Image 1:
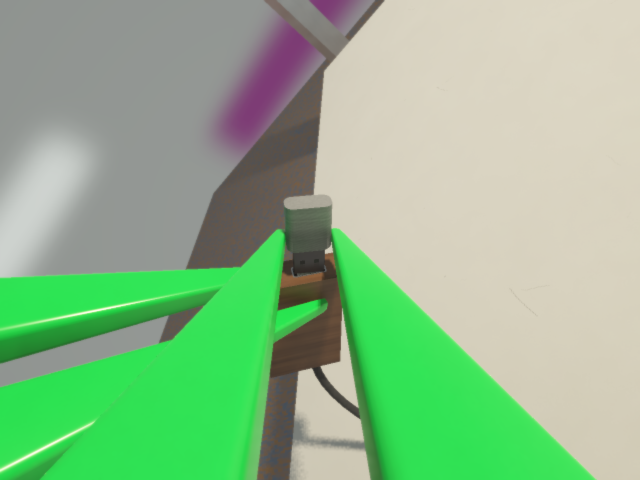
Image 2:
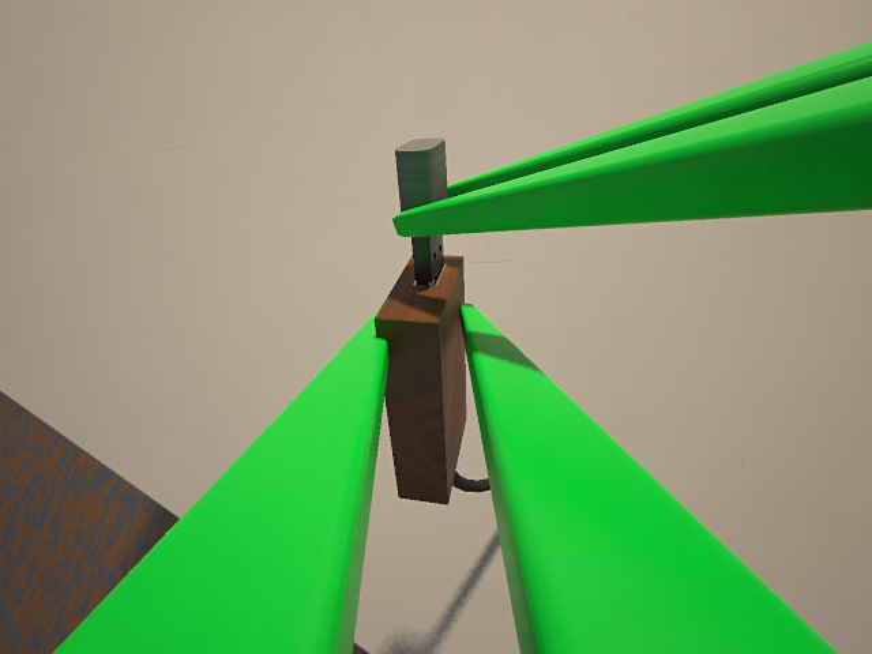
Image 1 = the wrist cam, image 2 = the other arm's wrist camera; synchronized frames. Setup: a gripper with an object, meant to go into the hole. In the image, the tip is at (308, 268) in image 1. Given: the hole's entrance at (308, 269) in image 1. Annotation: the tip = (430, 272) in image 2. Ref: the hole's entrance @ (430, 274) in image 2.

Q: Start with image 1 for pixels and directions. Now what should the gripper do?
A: Twist the object 4 deg counterclockwise, as seen from its back end. Then push it straight in.
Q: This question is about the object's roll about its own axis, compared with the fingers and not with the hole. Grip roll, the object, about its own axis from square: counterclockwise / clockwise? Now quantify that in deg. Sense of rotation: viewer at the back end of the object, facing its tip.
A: 8 deg counterclockwise
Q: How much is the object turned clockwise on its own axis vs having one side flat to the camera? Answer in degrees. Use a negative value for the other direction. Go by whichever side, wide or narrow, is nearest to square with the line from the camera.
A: -8
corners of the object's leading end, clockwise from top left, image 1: (292, 266), (322, 263), (324, 270), (294, 274)
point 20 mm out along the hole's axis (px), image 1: (306, 229)
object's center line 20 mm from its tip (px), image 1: (308, 227)
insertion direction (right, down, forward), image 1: [0.02, 0.77, 0.63]
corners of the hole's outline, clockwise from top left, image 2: (426, 263), (444, 264), (434, 285), (415, 284)
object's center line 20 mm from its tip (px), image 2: (424, 193)
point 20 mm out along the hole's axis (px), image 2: (425, 196)
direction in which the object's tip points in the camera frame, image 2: [0.06, 0.87, 0.50]
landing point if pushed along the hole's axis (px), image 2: (430, 274)
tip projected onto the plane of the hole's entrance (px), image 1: (308, 269)
